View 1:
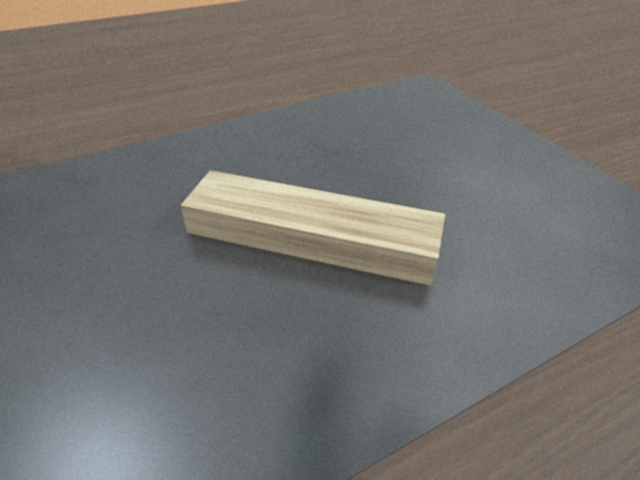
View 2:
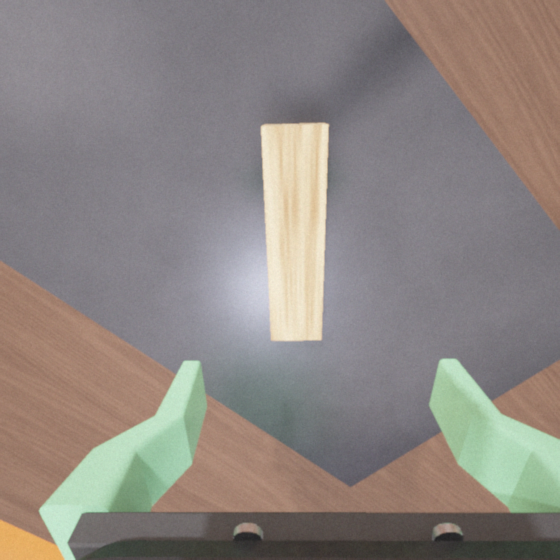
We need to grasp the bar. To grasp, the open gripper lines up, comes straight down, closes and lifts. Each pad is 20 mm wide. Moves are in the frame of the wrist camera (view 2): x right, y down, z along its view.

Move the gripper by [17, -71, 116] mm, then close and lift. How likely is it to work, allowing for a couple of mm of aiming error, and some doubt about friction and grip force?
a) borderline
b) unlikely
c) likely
a

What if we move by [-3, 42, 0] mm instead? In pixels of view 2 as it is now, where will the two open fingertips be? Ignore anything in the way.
[196, 517] and [426, 518]

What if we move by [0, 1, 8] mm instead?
[209, 380] and [424, 379]

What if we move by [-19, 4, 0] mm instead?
[144, 396] and [373, 395]

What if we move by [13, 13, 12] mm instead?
[249, 410] and [457, 409]

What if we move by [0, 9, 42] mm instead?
[224, 376] and [391, 375]

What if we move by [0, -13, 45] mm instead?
[225, 326] and [389, 325]

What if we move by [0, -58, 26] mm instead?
[218, 219] and [404, 216]

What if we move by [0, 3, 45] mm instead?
[225, 362] and [389, 361]
